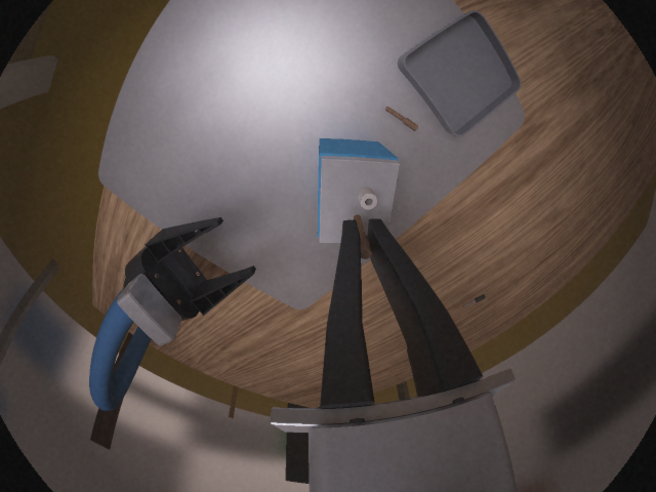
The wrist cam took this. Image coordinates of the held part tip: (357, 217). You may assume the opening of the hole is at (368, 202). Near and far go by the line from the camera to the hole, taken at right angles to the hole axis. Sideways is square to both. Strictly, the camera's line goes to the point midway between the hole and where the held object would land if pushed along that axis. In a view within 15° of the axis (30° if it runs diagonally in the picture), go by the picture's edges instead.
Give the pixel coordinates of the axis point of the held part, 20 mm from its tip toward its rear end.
(361, 233)

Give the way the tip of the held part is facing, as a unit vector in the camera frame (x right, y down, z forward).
[-0.04, -0.66, 0.75]

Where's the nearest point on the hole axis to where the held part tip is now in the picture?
(370, 206)

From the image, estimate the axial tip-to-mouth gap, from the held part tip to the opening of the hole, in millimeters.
7

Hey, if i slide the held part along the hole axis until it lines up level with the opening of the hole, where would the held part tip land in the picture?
(355, 212)

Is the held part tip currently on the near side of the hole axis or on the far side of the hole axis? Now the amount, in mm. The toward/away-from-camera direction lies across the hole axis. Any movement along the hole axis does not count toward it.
5 mm to the far side

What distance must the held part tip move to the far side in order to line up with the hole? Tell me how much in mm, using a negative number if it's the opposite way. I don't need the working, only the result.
-5

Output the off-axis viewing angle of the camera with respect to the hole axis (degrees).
28

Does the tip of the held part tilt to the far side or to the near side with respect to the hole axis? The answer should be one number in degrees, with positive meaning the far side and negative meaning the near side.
-5

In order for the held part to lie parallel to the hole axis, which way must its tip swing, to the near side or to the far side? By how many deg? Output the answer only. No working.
5° to the far side

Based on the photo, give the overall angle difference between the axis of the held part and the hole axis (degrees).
5
